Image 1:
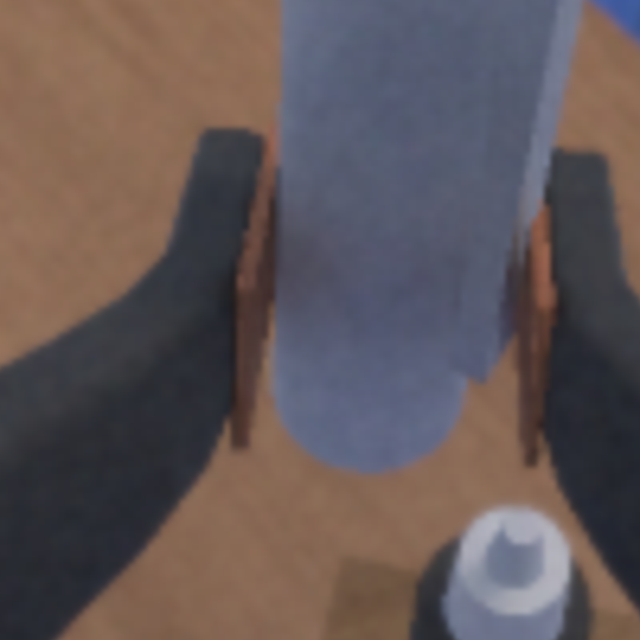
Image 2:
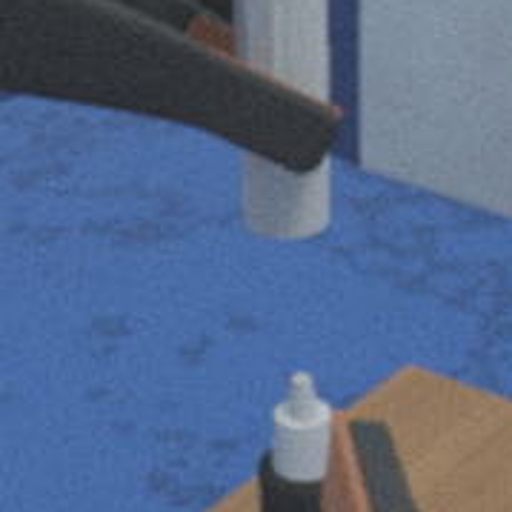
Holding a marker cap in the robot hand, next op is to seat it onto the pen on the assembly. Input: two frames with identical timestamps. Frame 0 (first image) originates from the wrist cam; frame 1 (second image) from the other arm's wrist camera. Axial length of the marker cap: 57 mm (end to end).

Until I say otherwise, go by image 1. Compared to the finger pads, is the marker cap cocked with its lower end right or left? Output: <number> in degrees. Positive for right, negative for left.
-1.5
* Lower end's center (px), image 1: (369,385)
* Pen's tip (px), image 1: (522,526)
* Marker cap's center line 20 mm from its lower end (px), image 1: (384,234)
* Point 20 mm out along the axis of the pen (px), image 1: (548,408)
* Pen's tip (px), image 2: (301,378)
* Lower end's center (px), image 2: (287,221)
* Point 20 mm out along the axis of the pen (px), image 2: (297,265)
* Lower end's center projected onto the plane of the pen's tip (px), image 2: (291,338)
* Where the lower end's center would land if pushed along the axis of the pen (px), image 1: (359,515)
